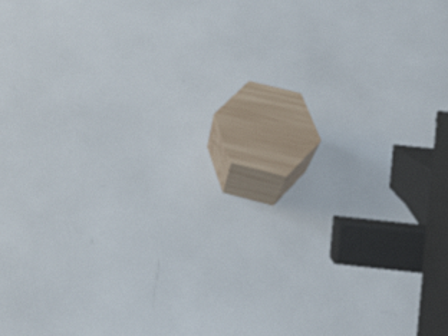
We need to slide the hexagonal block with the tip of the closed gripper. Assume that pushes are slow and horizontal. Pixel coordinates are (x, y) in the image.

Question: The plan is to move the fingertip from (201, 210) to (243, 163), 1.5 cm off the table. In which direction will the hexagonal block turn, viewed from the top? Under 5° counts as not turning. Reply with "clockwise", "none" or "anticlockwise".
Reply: none
